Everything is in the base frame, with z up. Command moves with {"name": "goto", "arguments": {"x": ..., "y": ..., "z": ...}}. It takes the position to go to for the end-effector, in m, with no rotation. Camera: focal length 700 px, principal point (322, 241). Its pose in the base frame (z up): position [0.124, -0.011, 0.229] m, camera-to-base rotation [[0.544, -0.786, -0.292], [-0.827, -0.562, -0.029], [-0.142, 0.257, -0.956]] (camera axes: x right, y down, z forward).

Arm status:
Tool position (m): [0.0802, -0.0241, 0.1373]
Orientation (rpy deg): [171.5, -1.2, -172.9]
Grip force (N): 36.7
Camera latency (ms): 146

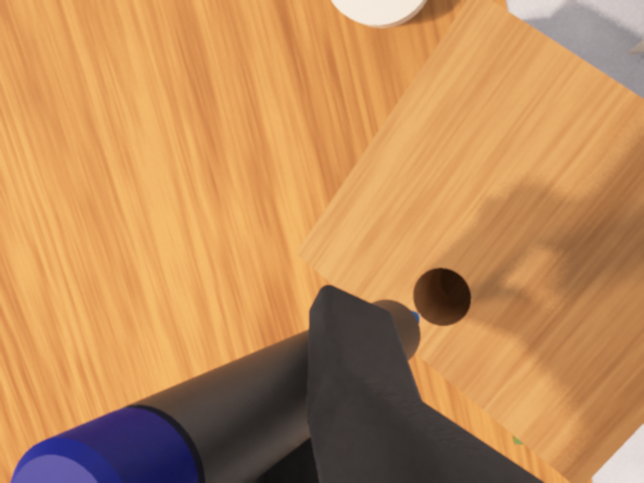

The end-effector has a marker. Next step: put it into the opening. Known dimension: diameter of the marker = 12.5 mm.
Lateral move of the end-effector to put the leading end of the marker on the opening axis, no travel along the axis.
{"name": "goto", "arguments": {"x": 0.0847, "y": -0.0251, "z": 0.1376}}

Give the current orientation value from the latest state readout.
[171.5, -1.2, -172.9]
